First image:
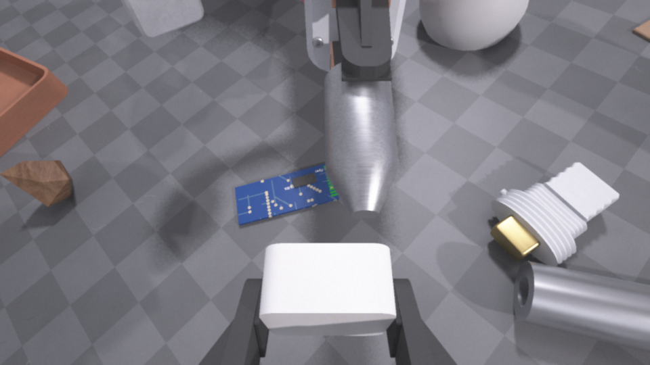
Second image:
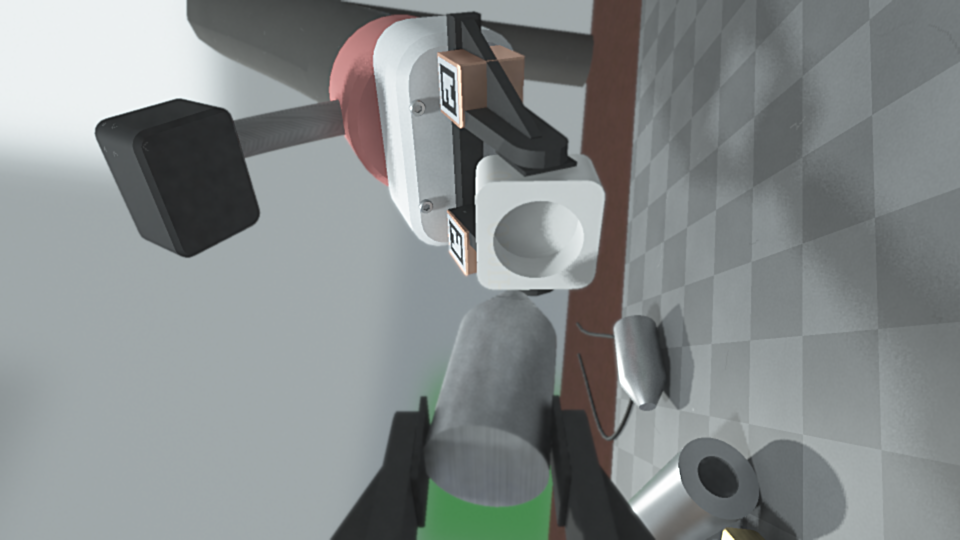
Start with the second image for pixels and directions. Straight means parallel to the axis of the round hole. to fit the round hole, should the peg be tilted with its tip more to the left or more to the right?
left
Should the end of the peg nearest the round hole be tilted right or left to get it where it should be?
left
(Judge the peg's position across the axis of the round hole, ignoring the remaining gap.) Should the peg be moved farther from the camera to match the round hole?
No
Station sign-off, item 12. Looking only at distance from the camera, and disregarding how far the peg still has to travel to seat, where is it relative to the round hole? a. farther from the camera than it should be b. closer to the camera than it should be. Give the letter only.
a
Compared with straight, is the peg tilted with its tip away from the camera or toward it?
It's tilted with its tip away from the camera.
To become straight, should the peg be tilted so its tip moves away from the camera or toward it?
It should be tilted so its tip moves toward the camera.
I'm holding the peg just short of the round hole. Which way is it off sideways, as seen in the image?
Left.
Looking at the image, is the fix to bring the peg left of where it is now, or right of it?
The fix is to bring it right.
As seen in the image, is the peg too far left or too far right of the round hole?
Too far left
